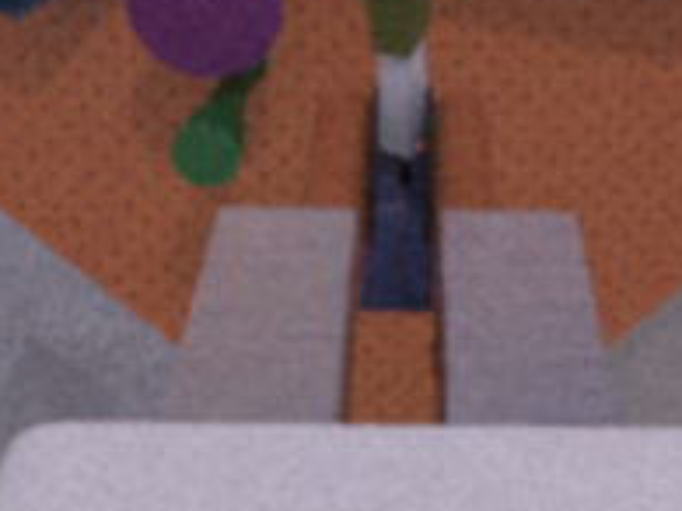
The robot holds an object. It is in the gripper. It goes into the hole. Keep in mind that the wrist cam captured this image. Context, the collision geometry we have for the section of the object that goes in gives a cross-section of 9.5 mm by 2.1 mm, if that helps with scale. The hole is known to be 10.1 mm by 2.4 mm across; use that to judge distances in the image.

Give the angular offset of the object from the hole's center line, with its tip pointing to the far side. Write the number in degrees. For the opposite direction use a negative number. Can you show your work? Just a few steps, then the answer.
Tip at (405, 156)
30 mm back along its center line: (401, 45)
If it were straight, that would be at (407, 38)
The difference has a component of 6.5 px to the near side
At about 2.68 px/mm, that's 6.5 / 2.68 = 2.4 mm
Its rear end leans asin(2.4 / 30) = 5° that way, so its tip points to the far side
So: 5
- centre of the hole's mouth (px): (404, 174)
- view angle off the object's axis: 47°
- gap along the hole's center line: 3.4 mm
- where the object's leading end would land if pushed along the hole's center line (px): (404, 169)
